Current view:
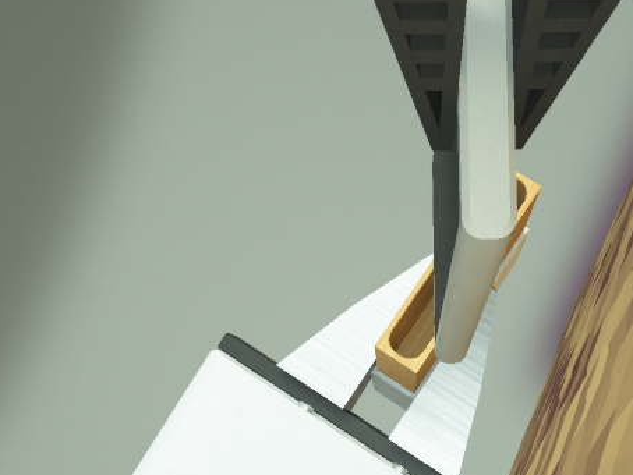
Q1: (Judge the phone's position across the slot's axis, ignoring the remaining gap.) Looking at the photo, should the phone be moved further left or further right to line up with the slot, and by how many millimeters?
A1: Further right, 3.0 mm
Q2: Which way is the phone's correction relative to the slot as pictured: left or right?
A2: Right
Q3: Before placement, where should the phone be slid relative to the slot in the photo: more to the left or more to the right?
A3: It should be slid more to the right.
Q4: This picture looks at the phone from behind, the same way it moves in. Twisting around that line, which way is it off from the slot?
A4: Counterclockwise.
